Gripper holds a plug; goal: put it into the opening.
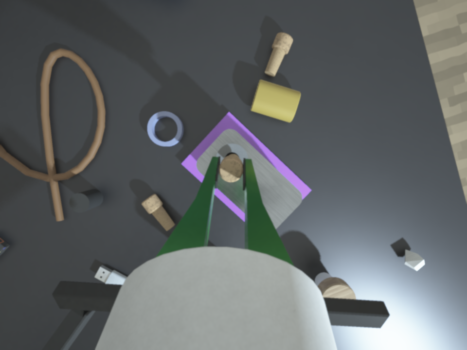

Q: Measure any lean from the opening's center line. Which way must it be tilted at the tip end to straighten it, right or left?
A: left

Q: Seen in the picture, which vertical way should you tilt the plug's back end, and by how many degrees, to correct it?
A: Up, 9°
